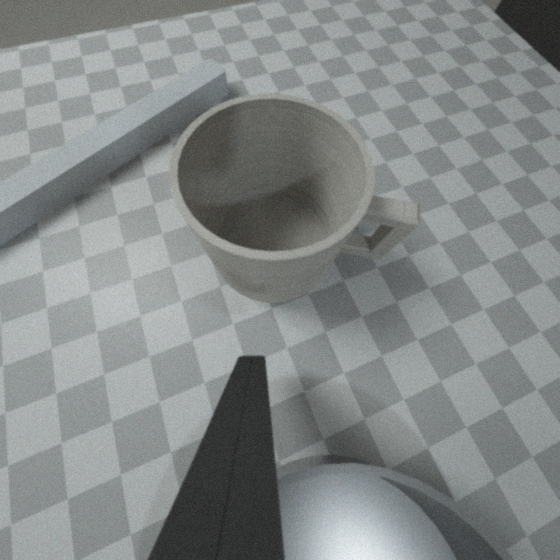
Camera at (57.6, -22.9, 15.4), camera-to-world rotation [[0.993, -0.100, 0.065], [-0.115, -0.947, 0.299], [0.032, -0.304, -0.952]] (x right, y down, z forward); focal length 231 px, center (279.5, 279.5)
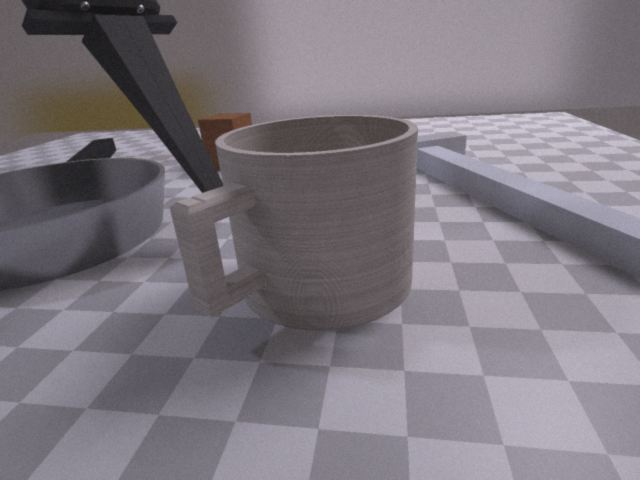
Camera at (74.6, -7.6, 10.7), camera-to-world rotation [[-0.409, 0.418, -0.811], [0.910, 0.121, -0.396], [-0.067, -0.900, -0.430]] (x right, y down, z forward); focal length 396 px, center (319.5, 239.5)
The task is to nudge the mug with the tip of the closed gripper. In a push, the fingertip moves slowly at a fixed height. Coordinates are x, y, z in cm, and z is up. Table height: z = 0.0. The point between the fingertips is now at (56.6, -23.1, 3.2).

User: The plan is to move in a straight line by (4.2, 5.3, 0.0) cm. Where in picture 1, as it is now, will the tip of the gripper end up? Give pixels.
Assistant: (317, 254)

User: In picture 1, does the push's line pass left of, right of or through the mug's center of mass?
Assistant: Right of it

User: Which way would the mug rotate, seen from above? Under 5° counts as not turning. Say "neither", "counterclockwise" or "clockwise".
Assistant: counterclockwise
